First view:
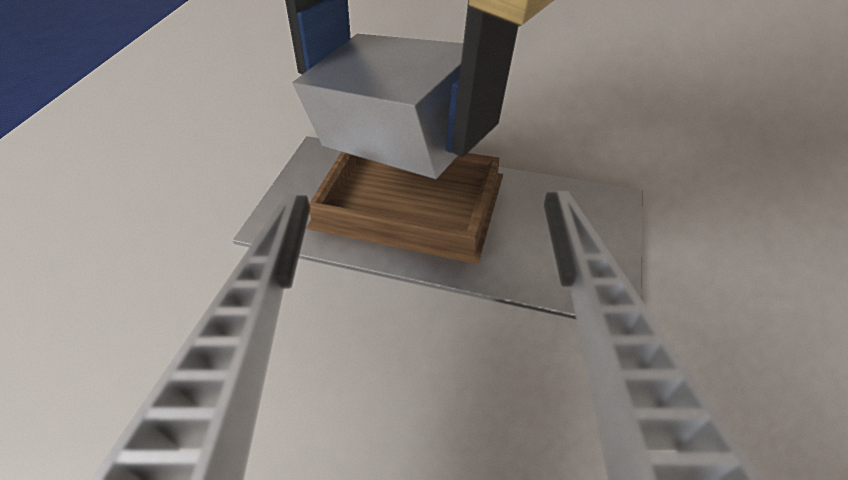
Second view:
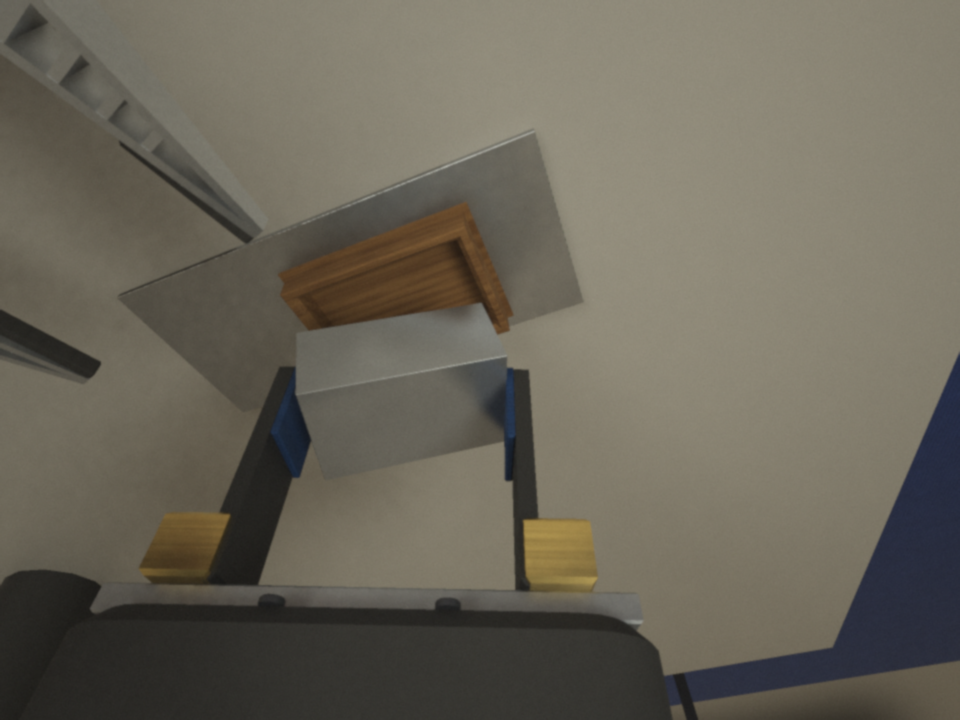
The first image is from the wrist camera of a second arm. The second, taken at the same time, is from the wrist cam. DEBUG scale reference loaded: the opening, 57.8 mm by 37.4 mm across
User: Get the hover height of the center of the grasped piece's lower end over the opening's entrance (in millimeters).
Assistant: 22.2
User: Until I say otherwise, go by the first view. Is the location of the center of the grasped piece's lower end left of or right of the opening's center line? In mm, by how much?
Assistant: 0.7 mm right
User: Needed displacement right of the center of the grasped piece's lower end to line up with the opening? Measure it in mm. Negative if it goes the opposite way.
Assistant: -0.7
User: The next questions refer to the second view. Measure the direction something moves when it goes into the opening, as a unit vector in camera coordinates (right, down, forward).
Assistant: [-0.07, -0.69, 0.72]
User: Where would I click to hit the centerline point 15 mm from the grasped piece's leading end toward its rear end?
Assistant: (406, 392)
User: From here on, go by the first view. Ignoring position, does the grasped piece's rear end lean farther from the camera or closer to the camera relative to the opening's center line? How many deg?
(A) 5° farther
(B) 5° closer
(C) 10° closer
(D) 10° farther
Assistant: A
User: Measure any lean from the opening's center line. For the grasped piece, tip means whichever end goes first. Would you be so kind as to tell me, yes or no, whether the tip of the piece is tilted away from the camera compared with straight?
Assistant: No
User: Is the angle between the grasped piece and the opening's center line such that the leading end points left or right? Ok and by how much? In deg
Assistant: 11° right
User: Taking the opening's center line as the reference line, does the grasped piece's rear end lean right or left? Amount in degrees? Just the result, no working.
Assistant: 11° left
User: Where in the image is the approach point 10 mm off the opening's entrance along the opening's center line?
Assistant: (404, 161)
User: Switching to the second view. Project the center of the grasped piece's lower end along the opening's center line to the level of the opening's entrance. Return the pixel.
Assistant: (402, 317)
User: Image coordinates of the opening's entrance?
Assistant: (400, 314)
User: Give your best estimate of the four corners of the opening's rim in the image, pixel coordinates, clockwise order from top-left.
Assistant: (297, 301), (457, 242), (496, 327), (354, 373)
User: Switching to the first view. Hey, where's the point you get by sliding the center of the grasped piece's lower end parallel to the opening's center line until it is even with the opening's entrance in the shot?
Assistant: (408, 178)
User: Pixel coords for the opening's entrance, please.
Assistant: (406, 180)
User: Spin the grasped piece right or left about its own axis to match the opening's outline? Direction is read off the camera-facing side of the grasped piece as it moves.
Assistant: Right
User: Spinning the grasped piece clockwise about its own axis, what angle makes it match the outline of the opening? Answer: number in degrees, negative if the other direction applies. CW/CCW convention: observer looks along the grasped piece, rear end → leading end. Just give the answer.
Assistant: -20
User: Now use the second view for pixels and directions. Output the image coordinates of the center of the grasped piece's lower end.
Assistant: (399, 361)
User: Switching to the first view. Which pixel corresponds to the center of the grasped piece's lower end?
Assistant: (403, 132)
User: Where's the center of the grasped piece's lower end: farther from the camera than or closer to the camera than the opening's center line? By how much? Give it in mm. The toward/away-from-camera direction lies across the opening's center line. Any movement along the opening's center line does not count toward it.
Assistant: 1.4 mm farther
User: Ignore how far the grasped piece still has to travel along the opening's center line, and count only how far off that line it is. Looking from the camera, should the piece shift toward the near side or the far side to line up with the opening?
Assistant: Near side
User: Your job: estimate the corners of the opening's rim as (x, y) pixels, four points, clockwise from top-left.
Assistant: (356, 141), (487, 161), (466, 228), (320, 200)
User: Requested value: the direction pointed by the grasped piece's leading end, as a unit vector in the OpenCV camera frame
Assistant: [0.24, 0.67, 0.70]
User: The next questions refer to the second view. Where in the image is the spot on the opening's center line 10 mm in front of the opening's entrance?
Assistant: (399, 333)
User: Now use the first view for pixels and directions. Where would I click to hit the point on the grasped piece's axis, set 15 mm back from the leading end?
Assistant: (392, 96)
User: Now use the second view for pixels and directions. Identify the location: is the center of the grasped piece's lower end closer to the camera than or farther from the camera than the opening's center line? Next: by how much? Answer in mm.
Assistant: 1.4 mm farther
